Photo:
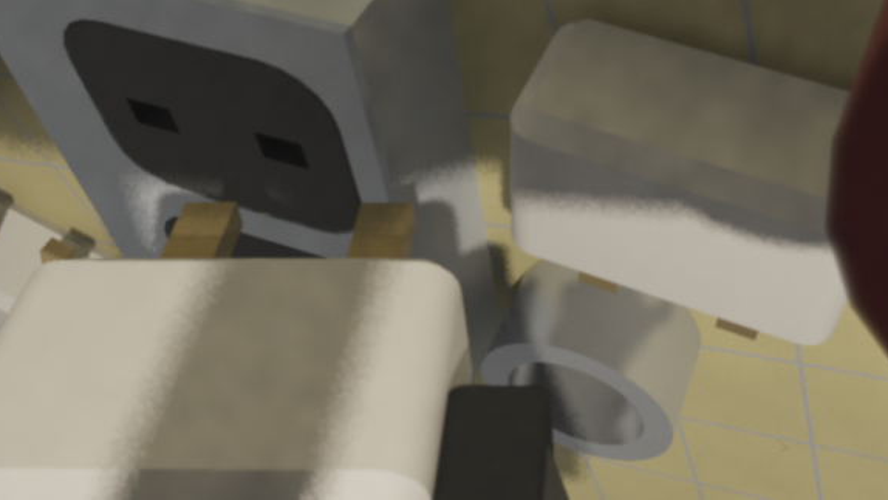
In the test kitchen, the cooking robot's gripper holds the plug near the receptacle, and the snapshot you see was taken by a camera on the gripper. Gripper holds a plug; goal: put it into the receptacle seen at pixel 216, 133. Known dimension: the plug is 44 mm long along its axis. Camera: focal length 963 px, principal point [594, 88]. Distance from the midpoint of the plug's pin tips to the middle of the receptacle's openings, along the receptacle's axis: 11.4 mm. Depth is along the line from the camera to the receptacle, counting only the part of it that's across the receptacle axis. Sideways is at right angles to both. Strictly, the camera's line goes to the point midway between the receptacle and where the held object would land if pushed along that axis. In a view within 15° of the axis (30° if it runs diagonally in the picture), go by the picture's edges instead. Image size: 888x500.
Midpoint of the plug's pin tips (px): [302, 210]
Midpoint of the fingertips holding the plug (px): [231, 428]
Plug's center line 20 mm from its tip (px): [258, 341]
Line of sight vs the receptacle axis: 62 degrees
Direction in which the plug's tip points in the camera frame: [0.01, -0.62, 0.78]
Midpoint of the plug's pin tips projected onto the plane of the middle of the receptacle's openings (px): [348, 147]
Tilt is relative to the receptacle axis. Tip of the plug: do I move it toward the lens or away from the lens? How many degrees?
Toward the lens, 16°
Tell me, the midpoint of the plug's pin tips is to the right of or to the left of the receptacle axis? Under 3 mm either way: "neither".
Right
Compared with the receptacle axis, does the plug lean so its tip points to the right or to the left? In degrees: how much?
12 degrees left
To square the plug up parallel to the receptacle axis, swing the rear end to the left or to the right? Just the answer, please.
Left
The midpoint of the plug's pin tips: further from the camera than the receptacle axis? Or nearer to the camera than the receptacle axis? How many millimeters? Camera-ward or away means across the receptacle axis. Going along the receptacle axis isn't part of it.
17.5 mm nearer
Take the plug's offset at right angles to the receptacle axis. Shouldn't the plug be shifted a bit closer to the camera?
No
